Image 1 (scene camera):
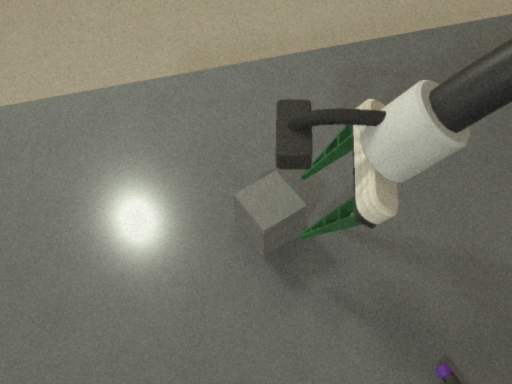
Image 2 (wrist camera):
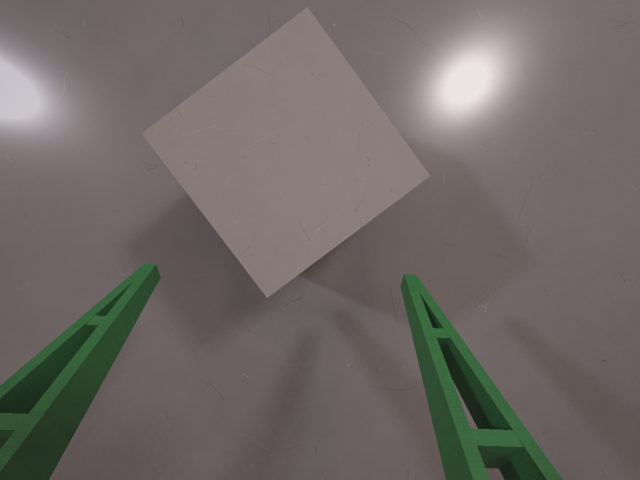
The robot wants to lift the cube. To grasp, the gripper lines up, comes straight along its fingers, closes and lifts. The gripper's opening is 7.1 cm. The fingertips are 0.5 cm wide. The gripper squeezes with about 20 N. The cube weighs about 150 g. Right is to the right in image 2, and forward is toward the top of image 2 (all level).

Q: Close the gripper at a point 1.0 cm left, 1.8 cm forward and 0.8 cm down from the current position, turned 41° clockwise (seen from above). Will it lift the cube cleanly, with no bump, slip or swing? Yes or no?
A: Yes
